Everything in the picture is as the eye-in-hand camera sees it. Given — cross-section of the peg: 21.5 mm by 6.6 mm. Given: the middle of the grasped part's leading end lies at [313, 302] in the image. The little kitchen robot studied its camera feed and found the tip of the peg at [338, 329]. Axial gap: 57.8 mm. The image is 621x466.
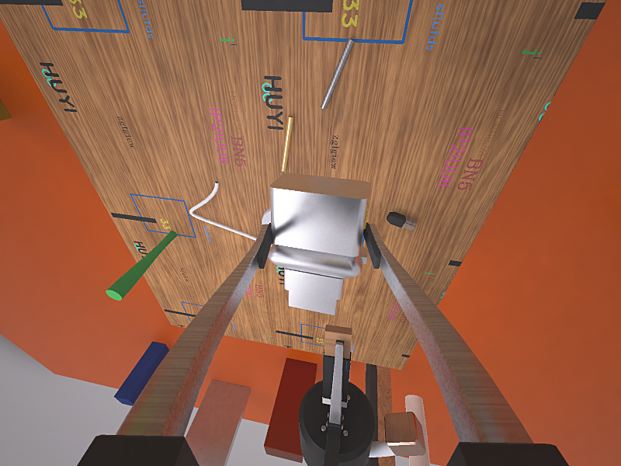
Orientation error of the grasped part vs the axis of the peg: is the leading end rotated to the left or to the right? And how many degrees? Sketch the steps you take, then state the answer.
Leading end at [313, 302]
50 mm back along its center line: [318, 230]
If it were straight, that would be at [312, 230]
The difference has a component of 6.3 px to the right
At about 1.96 px/mm, that's 6.3 / 1.96 = 3.2 mm
Its back end leans asin(3.2 / 50) = 4° that way, so its leading end points to the left
Final answer: 4° left
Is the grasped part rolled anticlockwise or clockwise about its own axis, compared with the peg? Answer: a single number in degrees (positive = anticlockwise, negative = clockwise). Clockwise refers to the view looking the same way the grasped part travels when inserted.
-2
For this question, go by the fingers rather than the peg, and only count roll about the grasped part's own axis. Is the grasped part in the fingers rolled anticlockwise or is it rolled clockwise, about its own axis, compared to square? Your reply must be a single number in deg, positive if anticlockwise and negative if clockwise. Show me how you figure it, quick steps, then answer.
Across its leading end, its midline runs from [291, 298] to [336, 307]
Square in the fingers, that would run from [290, 301] to [337, 304]
So it's rolled about 12° clockwise
Final answer: -12
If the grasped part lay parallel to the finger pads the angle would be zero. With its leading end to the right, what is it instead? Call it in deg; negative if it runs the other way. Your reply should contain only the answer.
-4
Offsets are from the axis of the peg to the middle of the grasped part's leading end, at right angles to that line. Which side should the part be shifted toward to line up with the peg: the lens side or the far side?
the far side
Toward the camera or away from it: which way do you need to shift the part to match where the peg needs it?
Away
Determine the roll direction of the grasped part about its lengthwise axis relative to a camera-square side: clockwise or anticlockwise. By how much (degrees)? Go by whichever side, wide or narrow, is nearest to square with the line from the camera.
9° clockwise
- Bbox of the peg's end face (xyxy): [324, 324, 352, 334]
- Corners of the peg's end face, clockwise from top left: [326, 324], [352, 328], [351, 334], [324, 330]
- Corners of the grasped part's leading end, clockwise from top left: [294, 291], [338, 299], [335, 316], [287, 306]
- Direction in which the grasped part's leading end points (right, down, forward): [-0.05, 0.87, 0.49]
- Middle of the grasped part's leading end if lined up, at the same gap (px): [341, 272]
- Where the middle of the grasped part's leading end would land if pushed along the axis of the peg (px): [314, 363]
